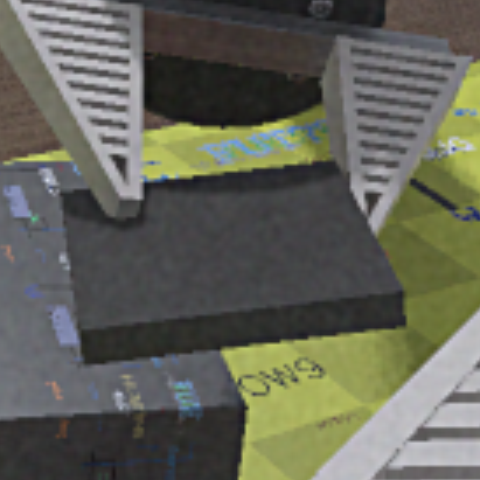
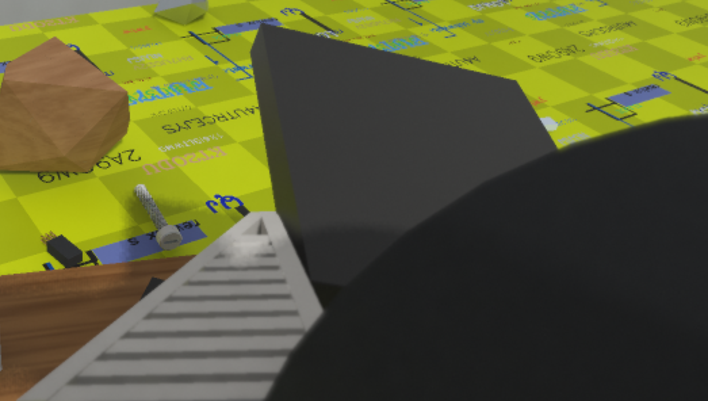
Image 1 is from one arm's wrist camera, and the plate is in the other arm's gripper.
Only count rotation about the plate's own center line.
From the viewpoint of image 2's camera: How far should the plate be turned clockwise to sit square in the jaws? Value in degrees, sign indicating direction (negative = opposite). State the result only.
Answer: -16
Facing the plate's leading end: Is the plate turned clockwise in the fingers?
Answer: No
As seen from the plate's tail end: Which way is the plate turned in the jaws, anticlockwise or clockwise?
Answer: Clockwise
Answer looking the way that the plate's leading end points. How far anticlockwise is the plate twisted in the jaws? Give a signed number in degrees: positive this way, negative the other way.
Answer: -16
